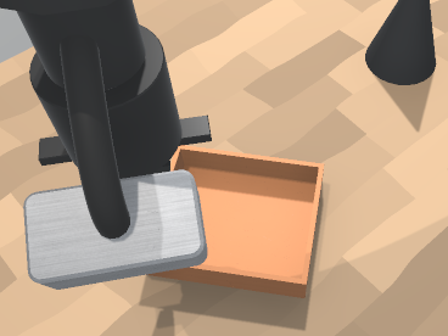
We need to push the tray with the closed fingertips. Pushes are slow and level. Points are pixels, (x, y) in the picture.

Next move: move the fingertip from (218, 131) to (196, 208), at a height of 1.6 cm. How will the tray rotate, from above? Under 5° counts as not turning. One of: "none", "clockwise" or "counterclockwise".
counterclockwise
